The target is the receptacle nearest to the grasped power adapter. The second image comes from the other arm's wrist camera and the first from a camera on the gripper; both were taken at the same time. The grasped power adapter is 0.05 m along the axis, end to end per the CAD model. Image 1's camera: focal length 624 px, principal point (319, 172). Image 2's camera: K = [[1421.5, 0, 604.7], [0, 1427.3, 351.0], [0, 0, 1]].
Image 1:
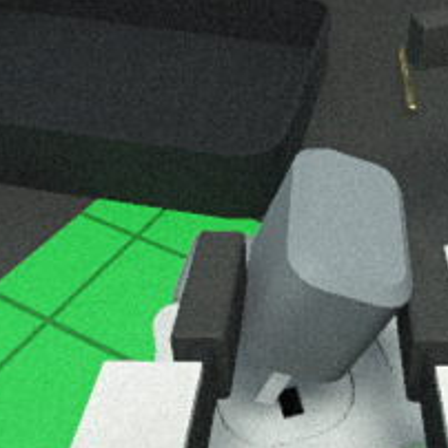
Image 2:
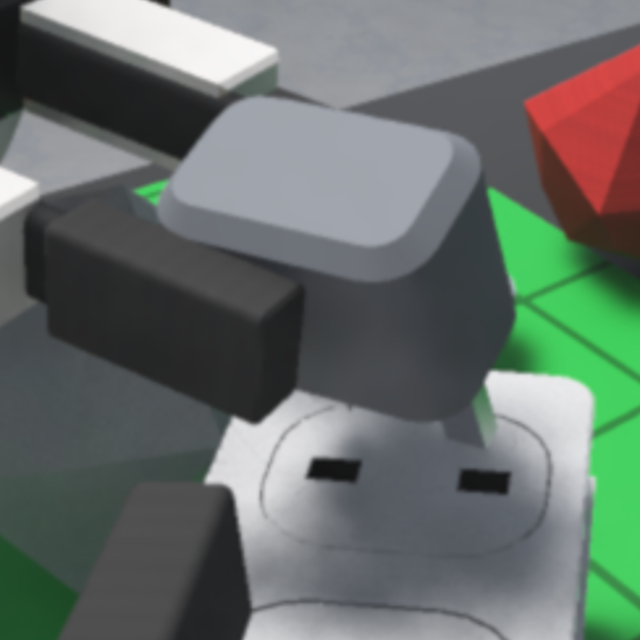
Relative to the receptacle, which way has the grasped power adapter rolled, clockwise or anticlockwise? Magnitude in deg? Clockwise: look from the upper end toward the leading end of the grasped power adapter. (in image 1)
19 deg clockwise
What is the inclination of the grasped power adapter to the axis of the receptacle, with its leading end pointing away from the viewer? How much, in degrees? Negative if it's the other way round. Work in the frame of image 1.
4
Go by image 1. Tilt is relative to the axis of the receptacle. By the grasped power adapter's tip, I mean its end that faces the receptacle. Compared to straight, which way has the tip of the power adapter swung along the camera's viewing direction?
Away from the camera
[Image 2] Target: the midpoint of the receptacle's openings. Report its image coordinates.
(409, 475)
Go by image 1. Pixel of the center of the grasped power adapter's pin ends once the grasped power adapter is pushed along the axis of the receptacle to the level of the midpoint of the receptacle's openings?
(267, 369)
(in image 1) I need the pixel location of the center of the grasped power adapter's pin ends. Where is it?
(267, 348)
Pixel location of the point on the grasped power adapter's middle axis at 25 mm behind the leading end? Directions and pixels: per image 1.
(306, 287)
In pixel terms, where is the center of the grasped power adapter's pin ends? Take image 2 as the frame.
(404, 416)
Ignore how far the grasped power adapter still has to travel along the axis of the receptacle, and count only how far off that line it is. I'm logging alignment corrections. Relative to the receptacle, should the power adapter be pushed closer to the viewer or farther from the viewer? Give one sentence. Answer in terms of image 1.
It should be pushed farther from the viewer.
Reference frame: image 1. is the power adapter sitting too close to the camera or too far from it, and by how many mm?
too close to the camera, 1.7 mm
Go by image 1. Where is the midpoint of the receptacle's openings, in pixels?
(277, 363)
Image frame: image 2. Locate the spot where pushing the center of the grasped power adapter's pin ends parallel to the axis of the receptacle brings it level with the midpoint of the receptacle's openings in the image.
(405, 463)
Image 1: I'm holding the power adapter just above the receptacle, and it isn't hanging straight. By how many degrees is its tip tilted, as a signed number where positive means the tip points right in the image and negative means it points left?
-19°
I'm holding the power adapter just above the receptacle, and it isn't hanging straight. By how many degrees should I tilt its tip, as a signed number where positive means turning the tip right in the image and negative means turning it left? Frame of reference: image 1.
19°
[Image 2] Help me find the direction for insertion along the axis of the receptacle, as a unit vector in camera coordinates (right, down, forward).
[-0.06, 0.82, 0.57]
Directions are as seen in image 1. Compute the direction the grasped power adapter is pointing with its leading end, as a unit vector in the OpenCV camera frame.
[-0.38, 0.69, 0.61]
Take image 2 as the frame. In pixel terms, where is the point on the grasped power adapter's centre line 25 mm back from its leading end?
(363, 305)
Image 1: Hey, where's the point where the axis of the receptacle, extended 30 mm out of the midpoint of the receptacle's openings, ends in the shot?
(279, 282)
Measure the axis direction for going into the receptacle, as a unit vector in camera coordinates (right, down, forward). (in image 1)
[-0.05, 0.78, 0.62]
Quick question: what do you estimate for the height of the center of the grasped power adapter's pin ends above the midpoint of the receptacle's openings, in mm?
8.7
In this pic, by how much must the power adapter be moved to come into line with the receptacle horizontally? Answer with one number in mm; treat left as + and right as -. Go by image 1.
-2.4 mm
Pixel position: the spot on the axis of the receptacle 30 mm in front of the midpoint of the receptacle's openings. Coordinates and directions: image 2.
(405, 302)
